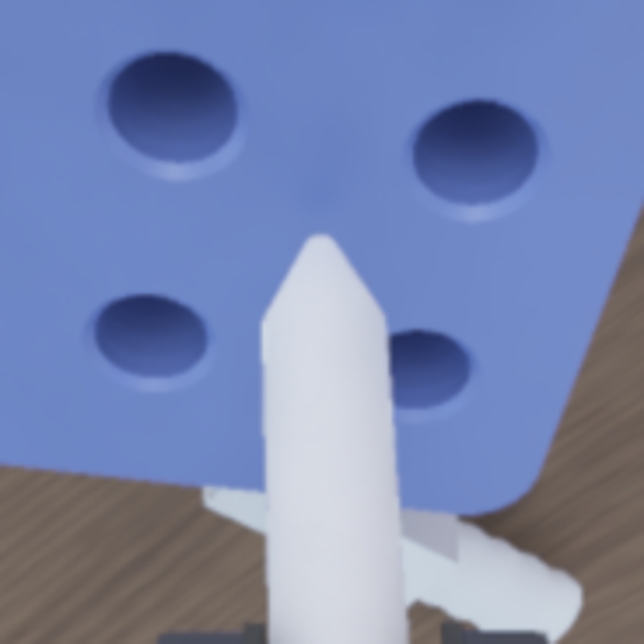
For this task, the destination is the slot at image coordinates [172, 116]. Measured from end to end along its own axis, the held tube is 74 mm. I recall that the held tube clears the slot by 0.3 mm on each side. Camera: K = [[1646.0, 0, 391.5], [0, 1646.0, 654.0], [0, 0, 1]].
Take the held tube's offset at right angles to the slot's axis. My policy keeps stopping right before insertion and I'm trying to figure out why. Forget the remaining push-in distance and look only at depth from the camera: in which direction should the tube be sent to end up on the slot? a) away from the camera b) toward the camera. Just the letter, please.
b
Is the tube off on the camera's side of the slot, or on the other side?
the other side
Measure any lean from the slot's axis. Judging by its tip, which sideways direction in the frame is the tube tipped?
Left
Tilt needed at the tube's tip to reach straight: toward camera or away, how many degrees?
Away, 6°
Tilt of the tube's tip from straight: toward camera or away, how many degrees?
Toward, 6°
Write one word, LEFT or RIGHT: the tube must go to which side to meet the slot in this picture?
LEFT
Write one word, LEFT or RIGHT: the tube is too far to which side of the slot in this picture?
RIGHT
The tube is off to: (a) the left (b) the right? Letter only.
b
